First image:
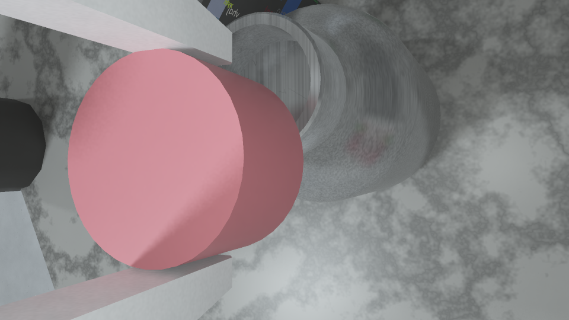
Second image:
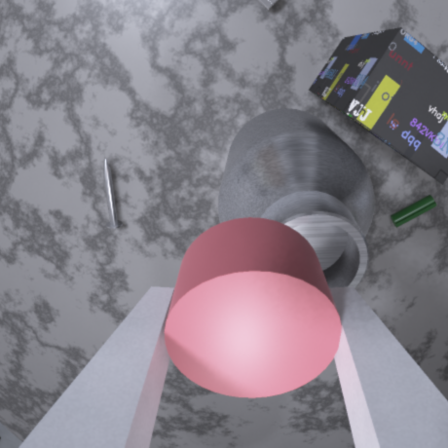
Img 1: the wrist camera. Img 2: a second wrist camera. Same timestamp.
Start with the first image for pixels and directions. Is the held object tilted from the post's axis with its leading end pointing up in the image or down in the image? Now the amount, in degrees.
Down, 1.7°

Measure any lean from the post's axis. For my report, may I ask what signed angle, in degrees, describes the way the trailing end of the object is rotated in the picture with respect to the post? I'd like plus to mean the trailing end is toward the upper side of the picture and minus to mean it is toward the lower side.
+1.7°

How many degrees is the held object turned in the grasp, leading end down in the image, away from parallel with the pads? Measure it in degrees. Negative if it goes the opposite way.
1.7

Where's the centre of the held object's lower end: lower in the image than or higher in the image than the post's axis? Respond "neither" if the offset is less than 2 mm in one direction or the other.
Lower

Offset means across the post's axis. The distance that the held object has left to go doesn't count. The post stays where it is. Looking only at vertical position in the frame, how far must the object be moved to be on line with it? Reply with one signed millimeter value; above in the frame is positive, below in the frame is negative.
+21.4 mm
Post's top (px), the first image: (255, 83)
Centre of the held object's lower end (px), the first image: (224, 162)
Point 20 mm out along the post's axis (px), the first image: (215, 71)
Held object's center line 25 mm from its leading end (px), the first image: (159, 158)
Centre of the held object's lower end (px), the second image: (250, 280)
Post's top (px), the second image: (313, 265)
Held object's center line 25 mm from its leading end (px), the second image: (253, 334)
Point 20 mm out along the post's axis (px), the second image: (323, 299)
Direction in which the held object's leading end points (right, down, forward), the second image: [-0.03, -0.26, 0.97]
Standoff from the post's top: 12.2 mm
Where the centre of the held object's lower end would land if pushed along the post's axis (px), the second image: (250, 260)
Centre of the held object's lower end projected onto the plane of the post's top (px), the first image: (247, 161)

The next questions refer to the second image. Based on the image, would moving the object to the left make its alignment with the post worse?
Yes

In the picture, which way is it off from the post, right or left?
left
